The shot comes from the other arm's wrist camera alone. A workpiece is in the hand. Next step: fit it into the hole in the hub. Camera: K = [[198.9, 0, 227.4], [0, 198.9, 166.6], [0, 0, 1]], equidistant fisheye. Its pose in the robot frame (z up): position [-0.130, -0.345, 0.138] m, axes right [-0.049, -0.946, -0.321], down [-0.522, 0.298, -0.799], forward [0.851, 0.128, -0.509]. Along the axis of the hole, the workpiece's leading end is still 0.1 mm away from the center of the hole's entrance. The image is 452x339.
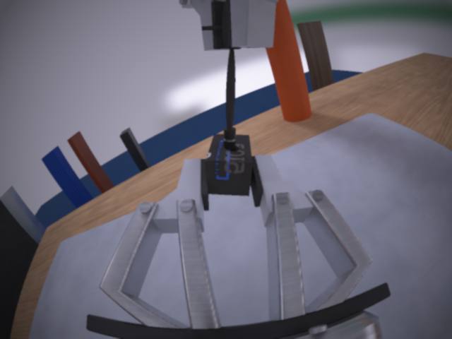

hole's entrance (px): [232, 148]
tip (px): [229, 147]
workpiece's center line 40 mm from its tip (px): [231, 49]
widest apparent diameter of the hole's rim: 13 px
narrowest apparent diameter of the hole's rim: 6 px
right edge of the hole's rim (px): [239, 148]
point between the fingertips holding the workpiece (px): [235, 48]
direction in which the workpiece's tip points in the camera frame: [-0.02, 0.86, 0.50]
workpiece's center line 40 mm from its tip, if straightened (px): [231, 49]
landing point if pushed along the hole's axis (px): [229, 147]
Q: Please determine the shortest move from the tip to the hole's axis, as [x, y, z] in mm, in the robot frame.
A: [-1.2, -1.3, -0.5]
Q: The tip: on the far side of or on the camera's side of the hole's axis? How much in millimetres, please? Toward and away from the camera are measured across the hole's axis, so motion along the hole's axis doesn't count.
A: far side, 1 mm
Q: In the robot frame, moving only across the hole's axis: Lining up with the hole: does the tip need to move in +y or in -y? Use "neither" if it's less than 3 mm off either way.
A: neither
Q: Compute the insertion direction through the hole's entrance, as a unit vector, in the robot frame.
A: [-0.02, 0.34, -0.94]
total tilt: 0.0°
